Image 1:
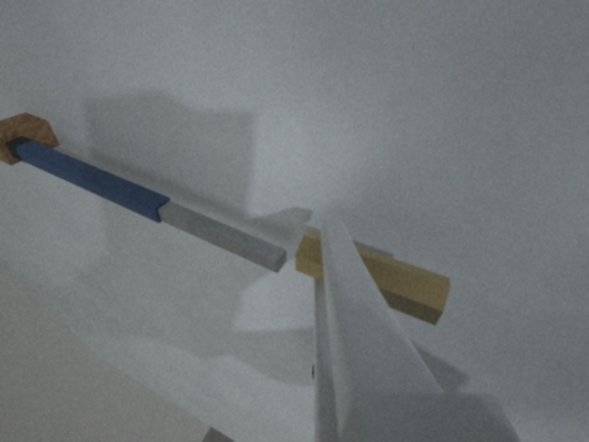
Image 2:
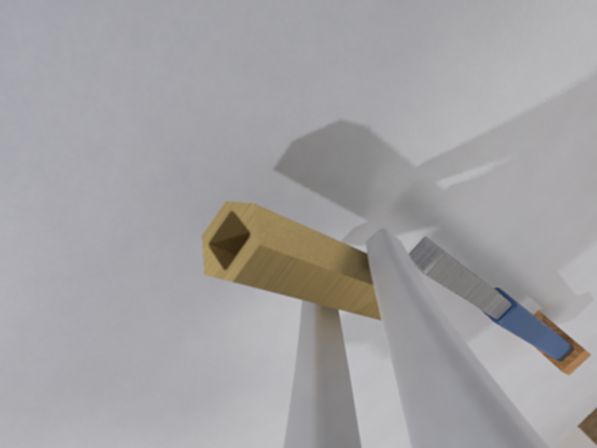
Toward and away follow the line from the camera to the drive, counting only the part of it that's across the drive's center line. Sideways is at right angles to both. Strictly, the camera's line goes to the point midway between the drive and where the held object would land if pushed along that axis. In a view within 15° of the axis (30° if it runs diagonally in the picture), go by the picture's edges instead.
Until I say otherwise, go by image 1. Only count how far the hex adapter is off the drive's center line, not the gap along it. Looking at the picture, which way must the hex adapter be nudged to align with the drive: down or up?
Down
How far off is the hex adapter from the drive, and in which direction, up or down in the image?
6.1 mm up
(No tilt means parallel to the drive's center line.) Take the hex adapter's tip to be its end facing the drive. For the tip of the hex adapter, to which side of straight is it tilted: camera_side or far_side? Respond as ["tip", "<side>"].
["tip", "far_side"]
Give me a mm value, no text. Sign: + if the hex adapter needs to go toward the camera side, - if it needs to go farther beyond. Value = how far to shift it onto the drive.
-10.0
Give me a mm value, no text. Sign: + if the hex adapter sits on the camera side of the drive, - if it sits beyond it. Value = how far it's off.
10.0
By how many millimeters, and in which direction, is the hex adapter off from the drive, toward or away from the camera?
10.0 mm toward the camera
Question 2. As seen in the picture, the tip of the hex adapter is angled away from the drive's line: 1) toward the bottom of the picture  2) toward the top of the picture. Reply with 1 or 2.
1
